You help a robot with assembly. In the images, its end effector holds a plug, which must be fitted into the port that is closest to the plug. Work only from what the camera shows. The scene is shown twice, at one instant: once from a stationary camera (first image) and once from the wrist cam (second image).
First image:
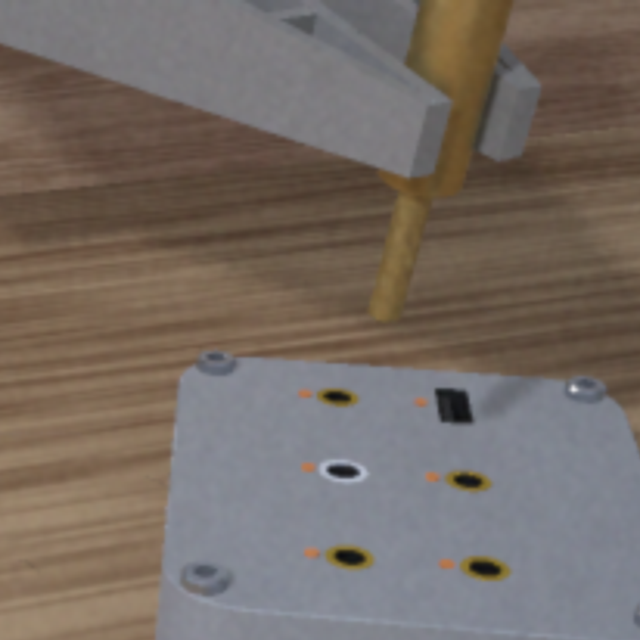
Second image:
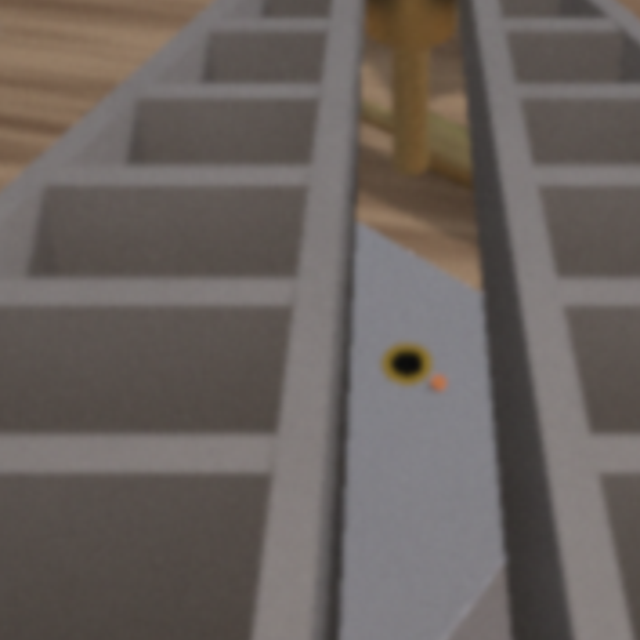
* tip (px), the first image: [383, 318]
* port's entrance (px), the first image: [349, 557]
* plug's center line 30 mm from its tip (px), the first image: [446, 76]
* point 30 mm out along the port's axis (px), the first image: [383, 342]
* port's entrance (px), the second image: [407, 363]
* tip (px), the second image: [410, 168]
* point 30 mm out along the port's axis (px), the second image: [409, 185]
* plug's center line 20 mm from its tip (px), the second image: [411, 9]
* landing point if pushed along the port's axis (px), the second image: [407, 367]
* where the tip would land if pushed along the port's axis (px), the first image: [346, 555]
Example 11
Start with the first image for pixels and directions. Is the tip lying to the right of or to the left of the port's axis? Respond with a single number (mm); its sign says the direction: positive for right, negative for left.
-0.4
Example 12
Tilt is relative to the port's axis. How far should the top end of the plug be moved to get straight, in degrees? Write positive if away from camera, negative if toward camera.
+5°
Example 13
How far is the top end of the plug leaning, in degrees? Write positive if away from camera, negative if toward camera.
-5°
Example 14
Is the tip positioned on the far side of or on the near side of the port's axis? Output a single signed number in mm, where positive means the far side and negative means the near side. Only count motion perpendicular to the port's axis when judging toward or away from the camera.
+0.4
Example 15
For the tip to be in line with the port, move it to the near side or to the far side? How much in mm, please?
near side, 0.4 mm
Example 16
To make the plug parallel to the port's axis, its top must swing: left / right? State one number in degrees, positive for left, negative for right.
+5
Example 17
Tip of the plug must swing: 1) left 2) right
2
